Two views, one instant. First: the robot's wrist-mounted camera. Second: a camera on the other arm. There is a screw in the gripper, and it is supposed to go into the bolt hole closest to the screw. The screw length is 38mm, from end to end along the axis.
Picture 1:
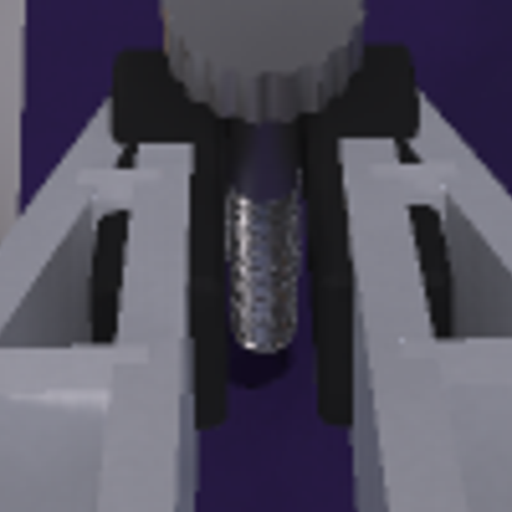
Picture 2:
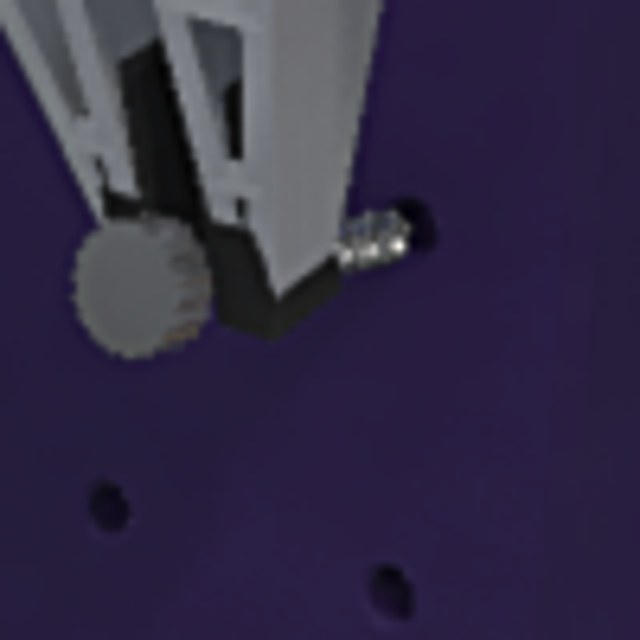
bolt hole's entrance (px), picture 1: [251, 346]
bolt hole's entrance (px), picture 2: [409, 229]
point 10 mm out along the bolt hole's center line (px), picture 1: [249, 271]
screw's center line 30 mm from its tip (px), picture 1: [263, 76]
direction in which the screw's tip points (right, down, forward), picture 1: [0.02, 0.67, 0.75]
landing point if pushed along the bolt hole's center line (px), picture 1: [264, 337]
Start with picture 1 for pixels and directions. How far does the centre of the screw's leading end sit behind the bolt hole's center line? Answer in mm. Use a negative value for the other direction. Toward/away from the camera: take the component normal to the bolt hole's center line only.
0.8
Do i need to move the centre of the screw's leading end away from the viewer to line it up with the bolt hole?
no
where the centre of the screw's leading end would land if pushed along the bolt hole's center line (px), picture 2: [400, 234]
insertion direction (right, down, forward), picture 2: [0.55, -0.07, 0.83]
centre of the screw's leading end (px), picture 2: [389, 237]
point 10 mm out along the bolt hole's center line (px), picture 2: [346, 245]
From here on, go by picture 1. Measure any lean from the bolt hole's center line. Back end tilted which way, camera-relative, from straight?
Toward the camera.
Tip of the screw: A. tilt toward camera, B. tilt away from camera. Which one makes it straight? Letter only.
A
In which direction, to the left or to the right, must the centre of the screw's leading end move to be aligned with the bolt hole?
left
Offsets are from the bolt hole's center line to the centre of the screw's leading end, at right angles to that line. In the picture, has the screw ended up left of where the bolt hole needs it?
No
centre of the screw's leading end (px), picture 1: [263, 324]
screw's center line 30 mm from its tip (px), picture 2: [184, 277]
